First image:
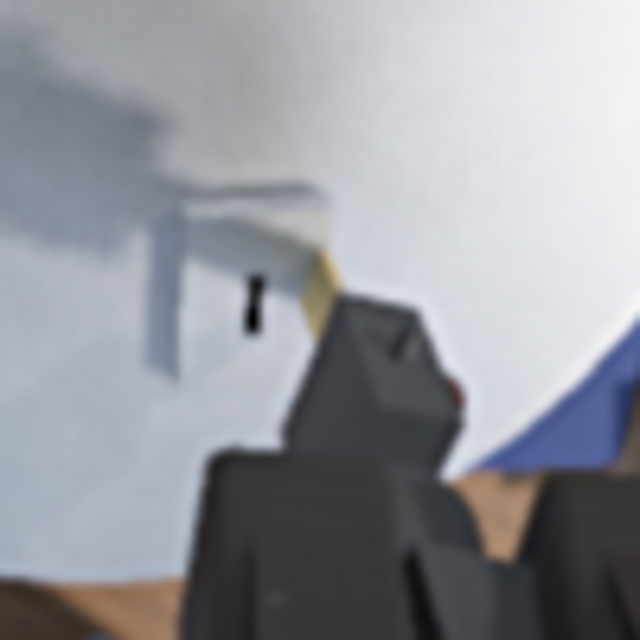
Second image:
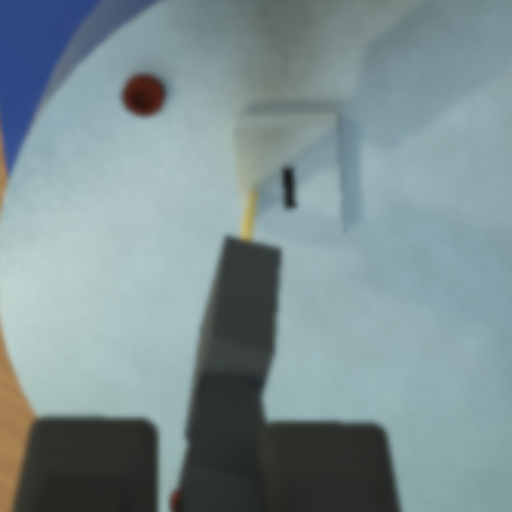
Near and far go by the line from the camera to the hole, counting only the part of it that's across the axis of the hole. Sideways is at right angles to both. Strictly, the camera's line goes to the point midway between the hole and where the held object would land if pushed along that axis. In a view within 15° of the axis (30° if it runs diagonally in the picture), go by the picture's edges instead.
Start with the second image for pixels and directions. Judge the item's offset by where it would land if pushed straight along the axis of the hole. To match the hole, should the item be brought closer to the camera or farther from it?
Closer
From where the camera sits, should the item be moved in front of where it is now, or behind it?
in front
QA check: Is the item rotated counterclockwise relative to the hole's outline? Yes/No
No
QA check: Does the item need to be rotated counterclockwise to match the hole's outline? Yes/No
Yes
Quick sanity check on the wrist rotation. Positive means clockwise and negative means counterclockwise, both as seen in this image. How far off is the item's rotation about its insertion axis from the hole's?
17°
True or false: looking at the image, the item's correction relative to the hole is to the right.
True
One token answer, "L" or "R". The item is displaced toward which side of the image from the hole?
L
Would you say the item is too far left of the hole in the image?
Yes
